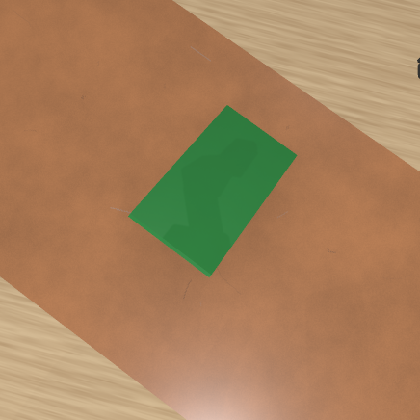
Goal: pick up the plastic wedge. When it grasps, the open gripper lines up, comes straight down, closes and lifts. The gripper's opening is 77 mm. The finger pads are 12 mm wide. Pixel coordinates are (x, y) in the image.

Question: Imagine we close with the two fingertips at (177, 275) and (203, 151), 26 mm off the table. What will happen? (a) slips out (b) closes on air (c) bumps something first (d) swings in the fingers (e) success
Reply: a
